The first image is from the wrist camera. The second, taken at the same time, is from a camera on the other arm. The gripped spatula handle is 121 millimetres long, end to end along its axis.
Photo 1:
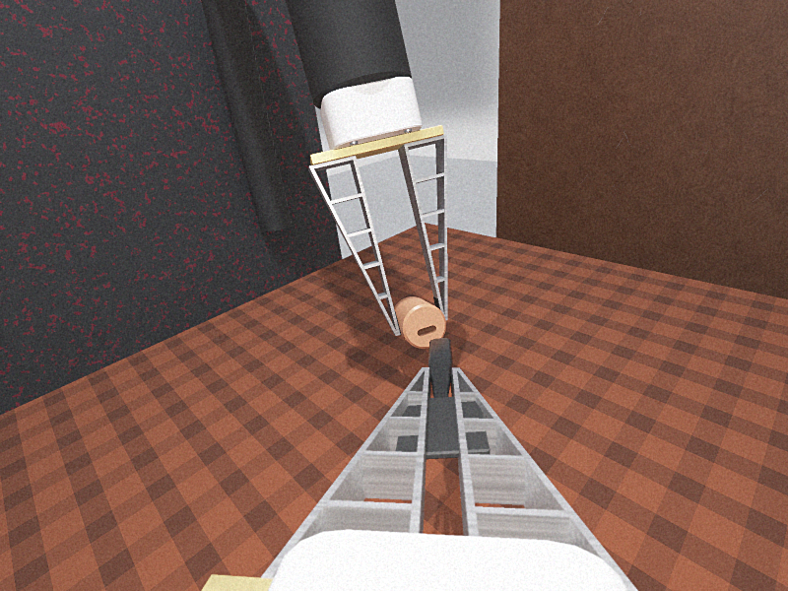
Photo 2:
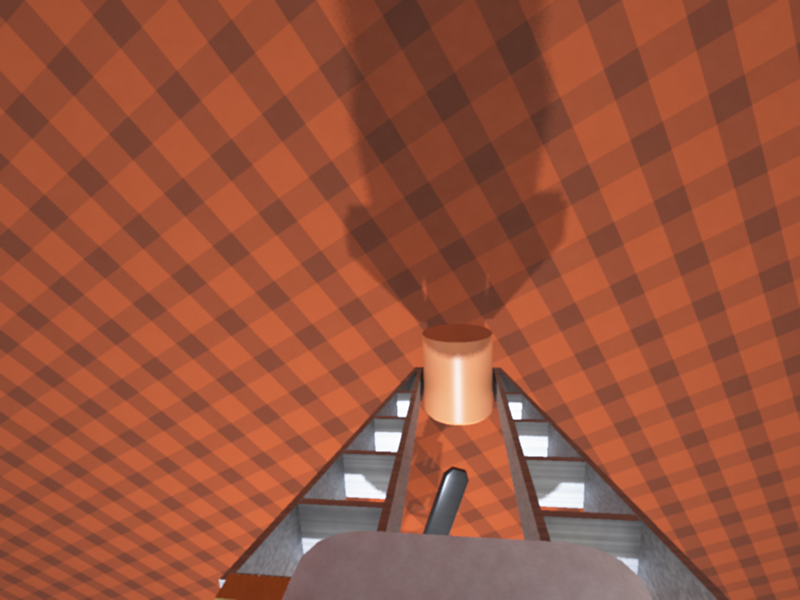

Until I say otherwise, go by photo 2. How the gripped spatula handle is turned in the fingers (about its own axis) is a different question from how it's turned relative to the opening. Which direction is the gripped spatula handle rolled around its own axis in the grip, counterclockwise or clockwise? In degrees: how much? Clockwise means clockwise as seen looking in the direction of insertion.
Counterclockwise, 5 degrees

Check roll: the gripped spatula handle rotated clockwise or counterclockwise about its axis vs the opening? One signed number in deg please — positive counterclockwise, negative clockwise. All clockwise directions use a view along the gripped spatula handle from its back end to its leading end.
-7

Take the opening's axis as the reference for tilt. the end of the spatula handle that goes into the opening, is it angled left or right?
right

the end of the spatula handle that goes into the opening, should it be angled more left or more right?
left

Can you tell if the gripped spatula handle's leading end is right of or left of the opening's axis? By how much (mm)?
Left, 0.5 mm

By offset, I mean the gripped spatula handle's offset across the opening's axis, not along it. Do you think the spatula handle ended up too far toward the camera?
Yes
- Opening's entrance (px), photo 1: (426, 330)
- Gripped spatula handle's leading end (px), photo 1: (440, 339)
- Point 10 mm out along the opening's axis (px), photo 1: (431, 334)
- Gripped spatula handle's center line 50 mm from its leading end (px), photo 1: (440, 371)
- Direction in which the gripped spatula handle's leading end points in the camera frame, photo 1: [0.10, -0.20, 0.97]
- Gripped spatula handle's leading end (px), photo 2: (458, 469)
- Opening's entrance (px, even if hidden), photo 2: (459, 407)
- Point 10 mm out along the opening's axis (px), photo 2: (459, 427)
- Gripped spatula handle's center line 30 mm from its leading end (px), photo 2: (440, 521)
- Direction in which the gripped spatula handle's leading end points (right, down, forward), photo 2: [0.28, -0.94, -0.20]
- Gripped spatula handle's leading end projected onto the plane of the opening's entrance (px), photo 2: (457, 409)
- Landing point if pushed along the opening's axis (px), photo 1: (425, 328)
